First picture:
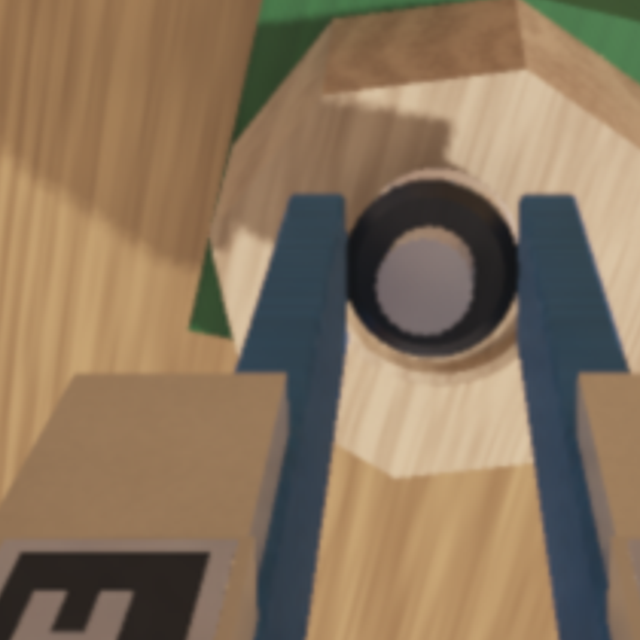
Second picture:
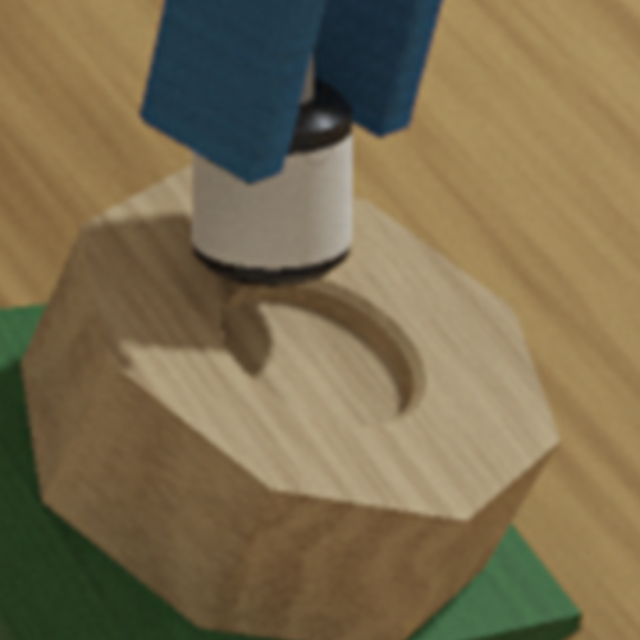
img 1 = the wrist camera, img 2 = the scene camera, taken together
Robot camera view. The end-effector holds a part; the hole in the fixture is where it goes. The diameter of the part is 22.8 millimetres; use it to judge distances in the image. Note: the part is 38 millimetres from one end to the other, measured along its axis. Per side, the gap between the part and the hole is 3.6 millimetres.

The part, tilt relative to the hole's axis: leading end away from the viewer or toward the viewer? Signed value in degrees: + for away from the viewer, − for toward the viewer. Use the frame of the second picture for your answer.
-9

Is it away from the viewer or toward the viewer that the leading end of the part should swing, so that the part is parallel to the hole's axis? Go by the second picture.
Away

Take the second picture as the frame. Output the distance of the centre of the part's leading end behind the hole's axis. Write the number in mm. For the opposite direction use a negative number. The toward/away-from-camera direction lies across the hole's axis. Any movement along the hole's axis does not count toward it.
5.6

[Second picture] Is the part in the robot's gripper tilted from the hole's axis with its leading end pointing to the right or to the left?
Right

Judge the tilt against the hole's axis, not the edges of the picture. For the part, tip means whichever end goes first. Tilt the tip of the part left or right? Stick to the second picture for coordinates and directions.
Left

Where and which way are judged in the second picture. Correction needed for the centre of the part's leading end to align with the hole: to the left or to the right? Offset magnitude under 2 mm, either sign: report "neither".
Right
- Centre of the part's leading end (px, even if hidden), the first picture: [439, 245]
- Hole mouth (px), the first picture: [439, 299]
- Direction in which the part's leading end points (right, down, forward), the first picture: [0.05, 0.01, 1.00]
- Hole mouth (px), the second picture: [321, 346]
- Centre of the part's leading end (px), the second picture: [271, 261]
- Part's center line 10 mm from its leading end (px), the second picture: [272, 197]
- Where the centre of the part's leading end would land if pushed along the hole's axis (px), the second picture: [258, 289]
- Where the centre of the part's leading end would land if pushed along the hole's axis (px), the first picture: [438, 226]
